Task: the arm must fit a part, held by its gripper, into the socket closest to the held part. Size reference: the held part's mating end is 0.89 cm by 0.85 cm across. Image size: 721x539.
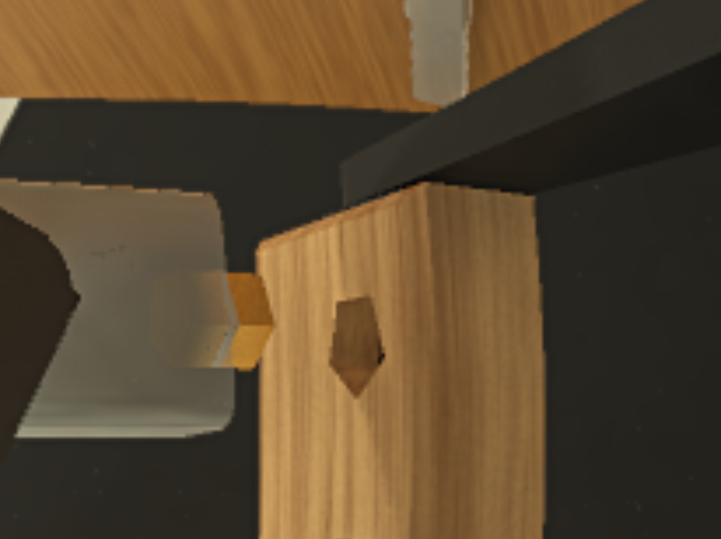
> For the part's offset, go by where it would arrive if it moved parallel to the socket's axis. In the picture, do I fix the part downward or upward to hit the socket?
Fix it downward in the picture.
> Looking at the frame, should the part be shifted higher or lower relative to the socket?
Lower
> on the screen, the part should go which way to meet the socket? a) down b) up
a
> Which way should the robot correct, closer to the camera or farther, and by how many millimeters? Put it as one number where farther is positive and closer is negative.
-1 mm
